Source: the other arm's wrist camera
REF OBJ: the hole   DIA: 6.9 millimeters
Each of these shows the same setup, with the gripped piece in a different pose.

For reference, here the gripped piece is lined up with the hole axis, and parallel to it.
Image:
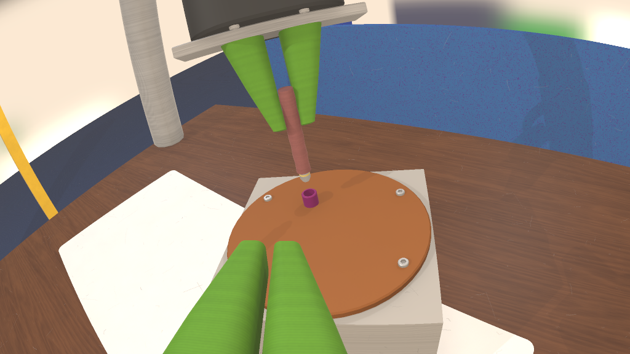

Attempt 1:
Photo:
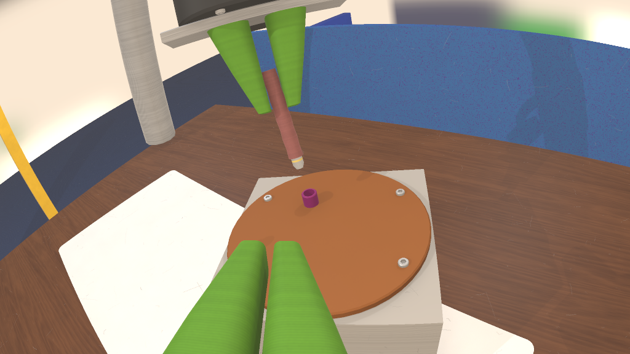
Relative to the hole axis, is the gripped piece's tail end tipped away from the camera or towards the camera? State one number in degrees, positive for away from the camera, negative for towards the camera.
+16

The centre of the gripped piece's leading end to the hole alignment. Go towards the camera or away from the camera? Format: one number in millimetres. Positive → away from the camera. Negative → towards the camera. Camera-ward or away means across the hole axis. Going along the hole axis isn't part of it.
+1.8

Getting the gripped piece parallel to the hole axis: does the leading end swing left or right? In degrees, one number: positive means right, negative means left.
-5
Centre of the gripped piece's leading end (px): (299, 167)
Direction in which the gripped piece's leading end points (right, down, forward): [0.29, 0.91, 0.31]

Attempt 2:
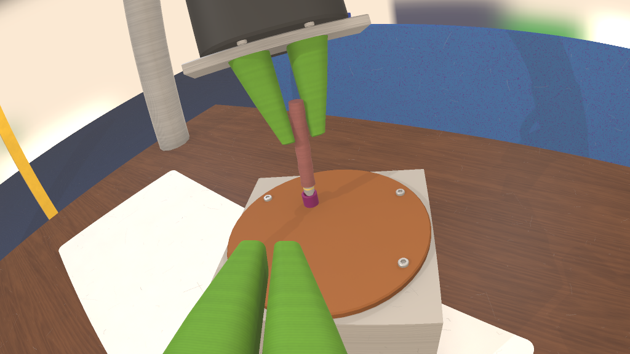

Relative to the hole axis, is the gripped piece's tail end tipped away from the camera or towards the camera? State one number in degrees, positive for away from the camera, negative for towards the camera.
+4

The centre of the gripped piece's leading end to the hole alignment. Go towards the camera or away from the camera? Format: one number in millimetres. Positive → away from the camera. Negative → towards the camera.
+3.5

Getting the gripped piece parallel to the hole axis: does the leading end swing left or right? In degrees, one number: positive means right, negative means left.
+4
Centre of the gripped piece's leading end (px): (309, 194)
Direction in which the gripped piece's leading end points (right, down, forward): [0.12, 0.86, 0.49]

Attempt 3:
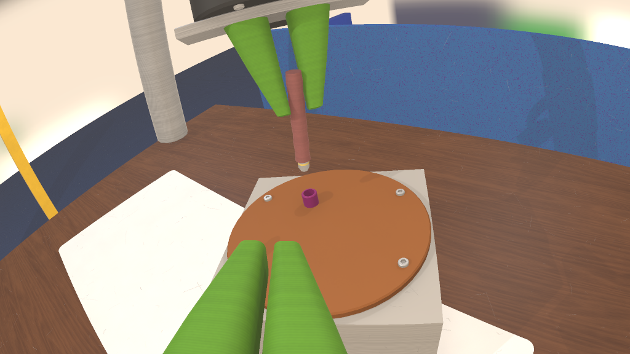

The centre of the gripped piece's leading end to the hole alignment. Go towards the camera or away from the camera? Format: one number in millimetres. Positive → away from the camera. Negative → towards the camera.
+3.4

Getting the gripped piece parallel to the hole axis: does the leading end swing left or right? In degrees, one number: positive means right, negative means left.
+5
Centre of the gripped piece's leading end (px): (304, 169)
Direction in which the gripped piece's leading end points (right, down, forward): [0.08, 0.83, 0.55]
